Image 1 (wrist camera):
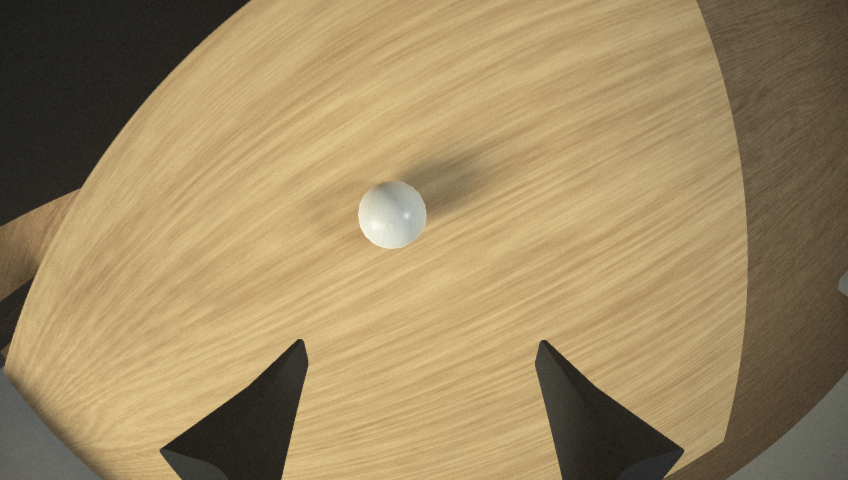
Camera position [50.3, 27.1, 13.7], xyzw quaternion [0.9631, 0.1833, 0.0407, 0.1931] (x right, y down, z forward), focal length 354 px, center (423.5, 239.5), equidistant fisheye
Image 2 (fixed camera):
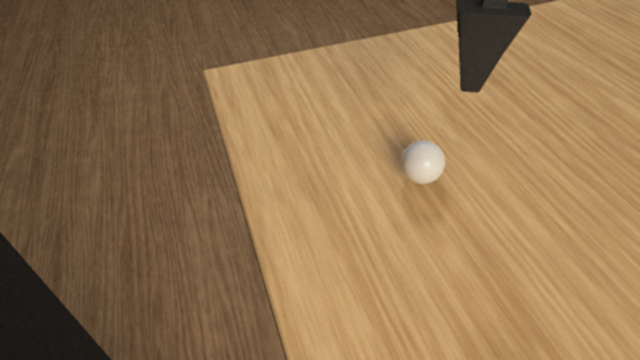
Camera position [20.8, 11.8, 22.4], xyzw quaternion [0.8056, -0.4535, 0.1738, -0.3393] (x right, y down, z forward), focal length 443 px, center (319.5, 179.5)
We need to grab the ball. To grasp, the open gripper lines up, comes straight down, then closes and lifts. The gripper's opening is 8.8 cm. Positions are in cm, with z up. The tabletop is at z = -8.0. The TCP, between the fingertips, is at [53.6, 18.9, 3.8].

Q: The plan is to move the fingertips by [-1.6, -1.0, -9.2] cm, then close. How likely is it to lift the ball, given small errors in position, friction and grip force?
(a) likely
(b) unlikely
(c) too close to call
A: b

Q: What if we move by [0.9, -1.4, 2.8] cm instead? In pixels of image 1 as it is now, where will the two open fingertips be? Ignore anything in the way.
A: [305, 436] and [556, 434]

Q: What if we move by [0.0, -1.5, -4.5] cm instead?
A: [324, 314] and [498, 315]
